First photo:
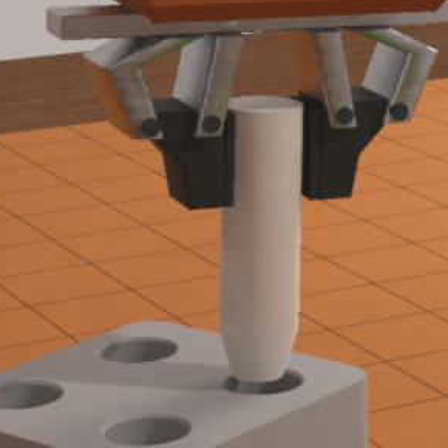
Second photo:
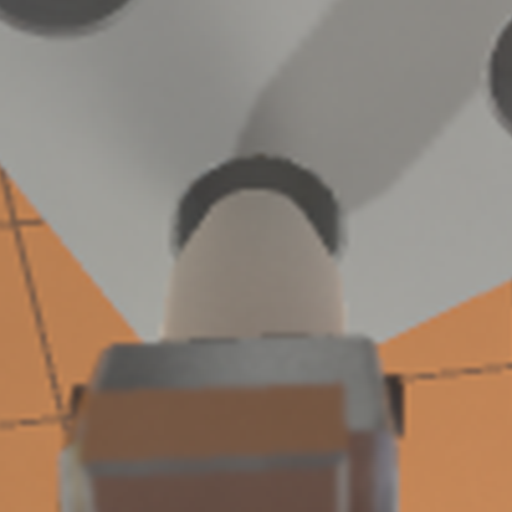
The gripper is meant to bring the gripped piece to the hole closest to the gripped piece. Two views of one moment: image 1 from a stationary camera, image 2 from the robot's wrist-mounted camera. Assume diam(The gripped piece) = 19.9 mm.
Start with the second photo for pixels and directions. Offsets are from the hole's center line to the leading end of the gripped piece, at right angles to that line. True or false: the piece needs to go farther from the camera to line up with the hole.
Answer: True
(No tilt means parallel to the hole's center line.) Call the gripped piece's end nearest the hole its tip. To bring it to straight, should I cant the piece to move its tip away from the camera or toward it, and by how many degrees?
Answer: Tip away from the camera, 2°
